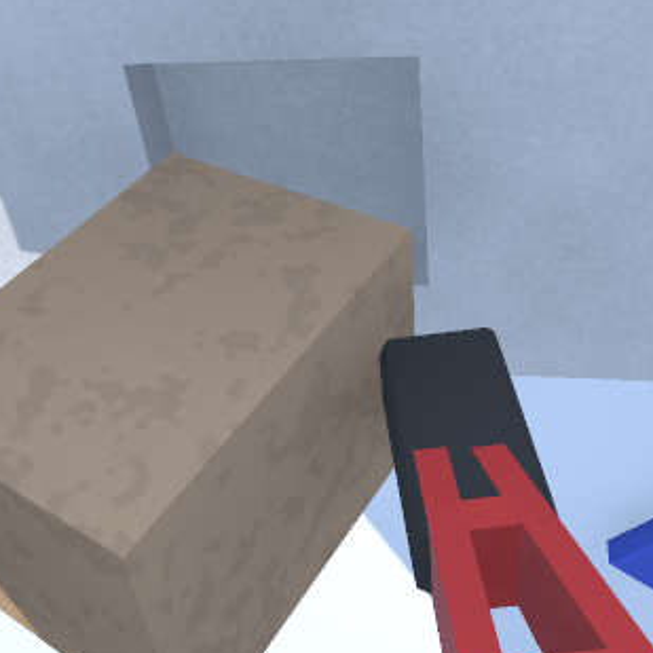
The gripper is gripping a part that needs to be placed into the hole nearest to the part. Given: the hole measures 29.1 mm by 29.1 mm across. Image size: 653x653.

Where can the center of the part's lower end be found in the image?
(297, 295)
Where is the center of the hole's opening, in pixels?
(285, 181)
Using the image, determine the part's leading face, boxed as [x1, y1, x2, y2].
[172, 152, 417, 434]
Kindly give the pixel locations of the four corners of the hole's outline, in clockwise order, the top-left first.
(122, 64), (418, 55), (428, 285), (180, 280)
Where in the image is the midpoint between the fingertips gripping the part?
(167, 395)
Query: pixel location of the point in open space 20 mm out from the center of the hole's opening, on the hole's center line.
(247, 316)
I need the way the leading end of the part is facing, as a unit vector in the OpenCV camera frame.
[0.57, -0.55, 0.61]
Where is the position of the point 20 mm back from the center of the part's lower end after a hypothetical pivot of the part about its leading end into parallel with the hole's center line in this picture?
(258, 468)
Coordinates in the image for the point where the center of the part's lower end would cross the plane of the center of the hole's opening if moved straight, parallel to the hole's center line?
(317, 206)
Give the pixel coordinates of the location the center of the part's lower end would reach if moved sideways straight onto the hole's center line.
(260, 269)
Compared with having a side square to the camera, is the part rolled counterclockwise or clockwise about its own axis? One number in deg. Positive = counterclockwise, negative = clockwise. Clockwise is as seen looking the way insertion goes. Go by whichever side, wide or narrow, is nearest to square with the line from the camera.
35.2
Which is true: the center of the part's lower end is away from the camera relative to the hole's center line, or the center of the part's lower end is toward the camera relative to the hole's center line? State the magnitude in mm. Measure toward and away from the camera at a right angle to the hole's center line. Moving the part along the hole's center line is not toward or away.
2.1 mm away
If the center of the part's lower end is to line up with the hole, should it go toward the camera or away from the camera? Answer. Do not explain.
Toward
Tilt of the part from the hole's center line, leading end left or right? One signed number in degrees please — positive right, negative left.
24.4
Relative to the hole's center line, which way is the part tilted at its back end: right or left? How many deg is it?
24.4° left
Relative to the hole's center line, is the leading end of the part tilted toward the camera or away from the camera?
Toward
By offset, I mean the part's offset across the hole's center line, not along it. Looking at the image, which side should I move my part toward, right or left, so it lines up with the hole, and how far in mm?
Left, 4.0 mm
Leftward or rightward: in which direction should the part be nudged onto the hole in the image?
Leftward
